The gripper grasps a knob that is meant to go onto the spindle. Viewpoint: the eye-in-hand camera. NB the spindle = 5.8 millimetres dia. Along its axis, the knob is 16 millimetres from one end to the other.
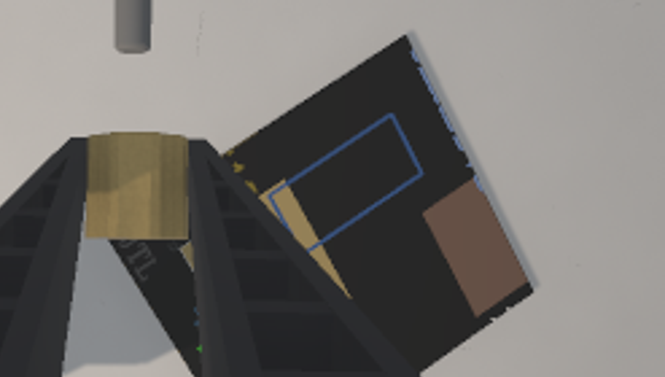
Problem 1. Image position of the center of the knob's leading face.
(138, 137)
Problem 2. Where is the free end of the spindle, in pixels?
(132, 51)
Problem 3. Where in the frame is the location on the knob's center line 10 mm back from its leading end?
(137, 201)
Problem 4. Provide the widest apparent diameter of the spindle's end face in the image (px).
29 px
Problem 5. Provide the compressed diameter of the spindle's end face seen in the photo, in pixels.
6 px
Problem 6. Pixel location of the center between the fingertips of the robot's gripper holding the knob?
(138, 152)
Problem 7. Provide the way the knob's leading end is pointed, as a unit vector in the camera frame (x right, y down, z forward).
[0.01, -0.99, 0.12]
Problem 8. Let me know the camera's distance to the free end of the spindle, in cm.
16.6 cm
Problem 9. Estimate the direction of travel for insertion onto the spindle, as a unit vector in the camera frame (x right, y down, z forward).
[0.01, -0.99, 0.12]
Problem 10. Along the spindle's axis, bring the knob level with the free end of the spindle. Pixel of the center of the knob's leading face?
(139, 51)
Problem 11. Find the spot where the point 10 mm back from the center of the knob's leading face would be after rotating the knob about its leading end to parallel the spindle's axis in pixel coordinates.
(137, 201)
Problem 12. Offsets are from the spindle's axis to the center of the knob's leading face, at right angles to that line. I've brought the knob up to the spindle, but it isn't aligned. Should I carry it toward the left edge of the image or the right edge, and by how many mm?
The left edge, 1.1 mm
